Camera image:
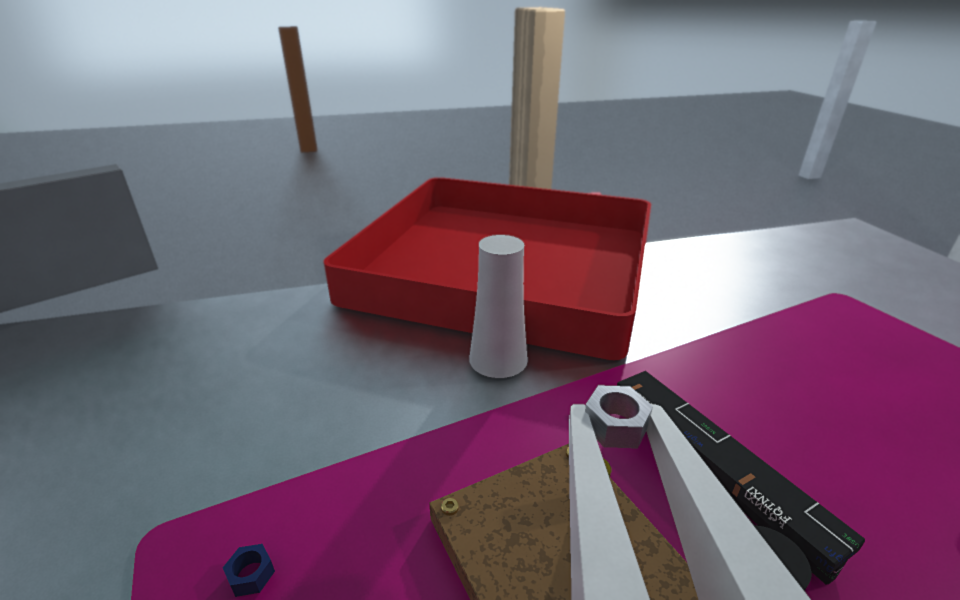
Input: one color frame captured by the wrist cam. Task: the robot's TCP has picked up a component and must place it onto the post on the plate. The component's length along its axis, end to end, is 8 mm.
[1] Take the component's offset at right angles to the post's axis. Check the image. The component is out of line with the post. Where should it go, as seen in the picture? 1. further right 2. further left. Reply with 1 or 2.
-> 2
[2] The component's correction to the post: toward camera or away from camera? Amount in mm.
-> Away from camera, 8 mm.
